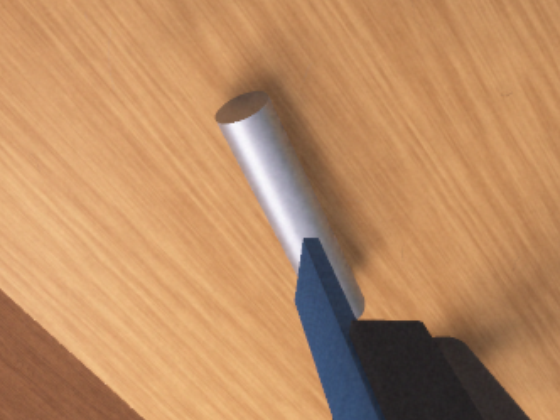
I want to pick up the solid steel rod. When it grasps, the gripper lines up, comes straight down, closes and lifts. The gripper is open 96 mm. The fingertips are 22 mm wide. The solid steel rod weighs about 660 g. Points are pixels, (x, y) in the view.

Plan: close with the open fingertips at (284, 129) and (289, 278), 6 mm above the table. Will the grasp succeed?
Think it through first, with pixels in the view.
Way in: a finger hits the solid steel rod at (272, 149).
Answer: No
